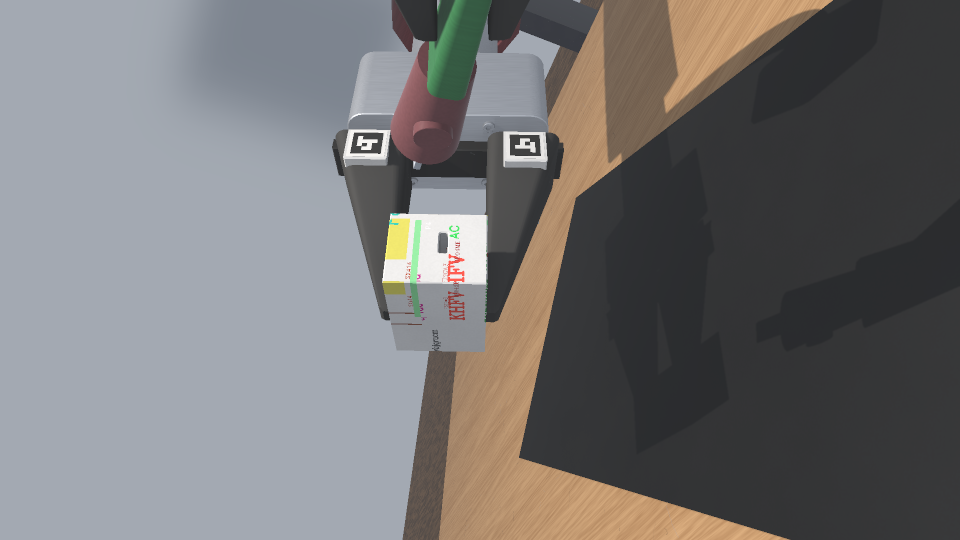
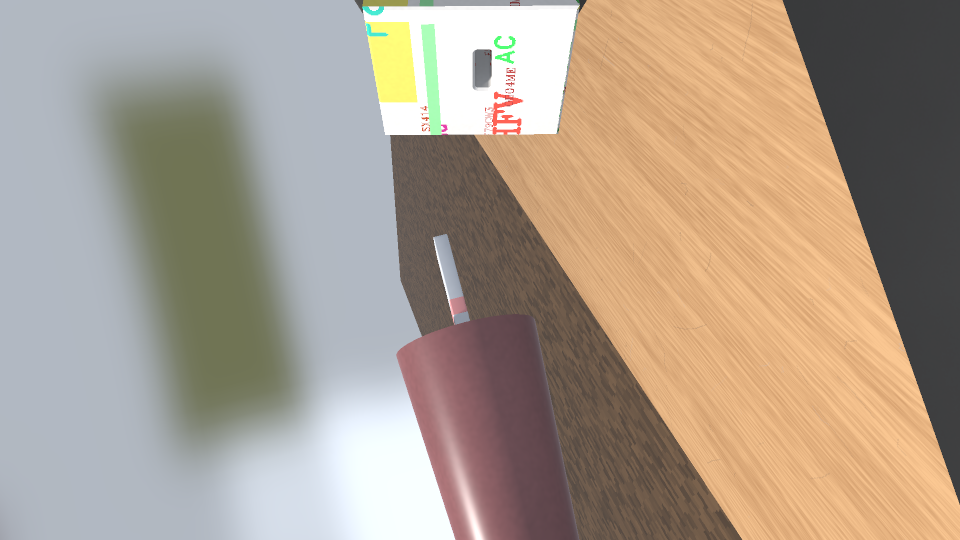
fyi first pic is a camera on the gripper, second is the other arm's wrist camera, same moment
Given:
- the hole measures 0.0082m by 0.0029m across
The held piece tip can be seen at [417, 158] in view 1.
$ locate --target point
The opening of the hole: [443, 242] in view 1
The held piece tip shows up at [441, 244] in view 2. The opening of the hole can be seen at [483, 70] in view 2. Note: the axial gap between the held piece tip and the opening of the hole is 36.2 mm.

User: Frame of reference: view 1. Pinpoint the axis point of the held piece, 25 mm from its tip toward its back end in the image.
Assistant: [433, 105]

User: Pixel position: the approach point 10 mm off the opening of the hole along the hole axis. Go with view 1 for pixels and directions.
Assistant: [442, 223]

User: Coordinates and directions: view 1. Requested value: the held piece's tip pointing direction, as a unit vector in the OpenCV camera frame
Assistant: [-0.24, 0.37, 0.90]

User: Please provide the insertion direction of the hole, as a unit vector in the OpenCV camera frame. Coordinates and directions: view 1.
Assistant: [0.00, 0.57, 0.82]

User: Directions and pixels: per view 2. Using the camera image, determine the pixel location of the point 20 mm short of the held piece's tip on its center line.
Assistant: [478, 387]

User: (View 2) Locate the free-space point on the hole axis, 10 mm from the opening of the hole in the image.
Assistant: [484, 114]

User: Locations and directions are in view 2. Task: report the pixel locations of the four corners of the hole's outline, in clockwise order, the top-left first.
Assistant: [474, 51], [492, 50], [491, 89], [474, 89]

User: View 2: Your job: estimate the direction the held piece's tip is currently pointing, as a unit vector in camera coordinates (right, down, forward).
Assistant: [-0.25, -0.92, 0.31]

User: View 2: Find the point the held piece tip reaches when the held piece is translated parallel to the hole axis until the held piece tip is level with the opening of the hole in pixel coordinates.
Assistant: [446, 60]

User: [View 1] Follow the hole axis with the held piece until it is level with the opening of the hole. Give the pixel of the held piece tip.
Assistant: [424, 236]

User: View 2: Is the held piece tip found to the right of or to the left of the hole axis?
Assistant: Left

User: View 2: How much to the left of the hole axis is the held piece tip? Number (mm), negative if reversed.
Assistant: 6.3

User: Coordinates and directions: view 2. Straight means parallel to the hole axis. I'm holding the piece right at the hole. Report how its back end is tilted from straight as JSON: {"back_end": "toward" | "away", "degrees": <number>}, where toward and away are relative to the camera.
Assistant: {"back_end": "away", "degrees": 12}

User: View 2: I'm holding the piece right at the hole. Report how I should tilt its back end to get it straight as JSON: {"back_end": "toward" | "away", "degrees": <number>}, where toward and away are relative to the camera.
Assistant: {"back_end": "toward", "degrees": 12}

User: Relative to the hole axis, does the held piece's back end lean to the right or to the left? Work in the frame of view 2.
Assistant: Right

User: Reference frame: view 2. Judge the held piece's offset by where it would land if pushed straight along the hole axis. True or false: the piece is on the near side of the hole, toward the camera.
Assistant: True

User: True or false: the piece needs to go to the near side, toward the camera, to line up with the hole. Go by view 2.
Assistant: False

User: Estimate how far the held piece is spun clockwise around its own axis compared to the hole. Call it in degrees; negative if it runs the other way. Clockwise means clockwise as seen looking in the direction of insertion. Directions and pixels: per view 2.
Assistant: -2

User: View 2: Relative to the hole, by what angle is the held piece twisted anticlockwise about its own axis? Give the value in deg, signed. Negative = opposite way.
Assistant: 2
